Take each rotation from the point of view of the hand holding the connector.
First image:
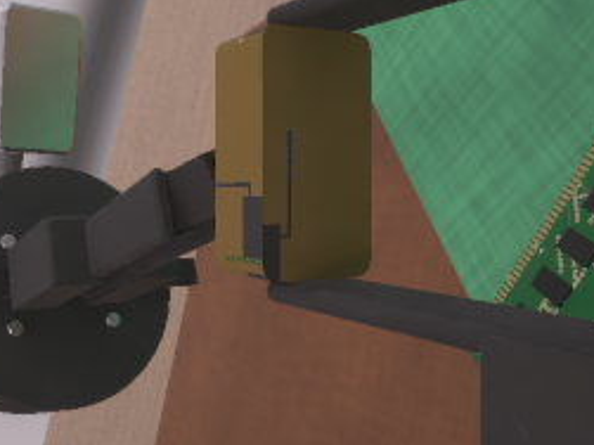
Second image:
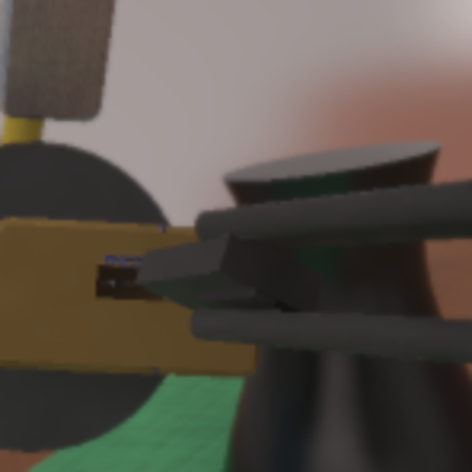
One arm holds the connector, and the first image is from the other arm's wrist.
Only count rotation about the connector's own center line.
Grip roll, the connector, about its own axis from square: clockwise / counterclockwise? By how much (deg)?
clockwise, 20°

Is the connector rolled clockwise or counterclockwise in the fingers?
clockwise
